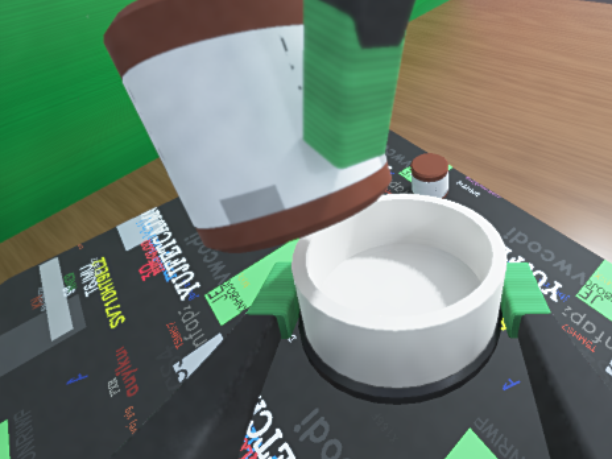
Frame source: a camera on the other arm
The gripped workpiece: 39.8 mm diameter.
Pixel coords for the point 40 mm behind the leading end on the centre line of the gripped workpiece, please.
(230, 17)
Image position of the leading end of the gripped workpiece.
(307, 212)
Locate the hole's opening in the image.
(400, 244)
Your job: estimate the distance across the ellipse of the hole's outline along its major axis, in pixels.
187 px
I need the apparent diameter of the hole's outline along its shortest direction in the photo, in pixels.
116 px
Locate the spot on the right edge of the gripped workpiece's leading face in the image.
(385, 187)
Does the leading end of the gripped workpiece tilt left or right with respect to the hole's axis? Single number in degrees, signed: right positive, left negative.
13
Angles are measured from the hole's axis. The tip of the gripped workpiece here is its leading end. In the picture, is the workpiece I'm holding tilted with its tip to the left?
No
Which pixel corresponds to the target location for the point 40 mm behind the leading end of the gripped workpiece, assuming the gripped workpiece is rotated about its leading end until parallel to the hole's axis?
(270, 2)
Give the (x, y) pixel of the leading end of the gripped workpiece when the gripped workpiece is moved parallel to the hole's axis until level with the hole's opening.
(317, 267)
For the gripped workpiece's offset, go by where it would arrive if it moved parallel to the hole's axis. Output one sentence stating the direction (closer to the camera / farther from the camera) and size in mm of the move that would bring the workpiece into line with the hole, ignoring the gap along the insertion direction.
Move it 5.1 mm farther from the camera.
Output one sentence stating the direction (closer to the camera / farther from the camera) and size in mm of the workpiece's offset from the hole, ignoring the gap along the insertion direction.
The workpiece is 5.1 mm closer to the camera.
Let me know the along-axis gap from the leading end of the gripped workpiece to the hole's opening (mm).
15.7 mm
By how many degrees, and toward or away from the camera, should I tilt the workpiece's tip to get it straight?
16 degrees, away from the camera.
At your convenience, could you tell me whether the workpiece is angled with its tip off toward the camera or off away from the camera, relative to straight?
Toward
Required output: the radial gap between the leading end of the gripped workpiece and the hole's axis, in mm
21.8 mm
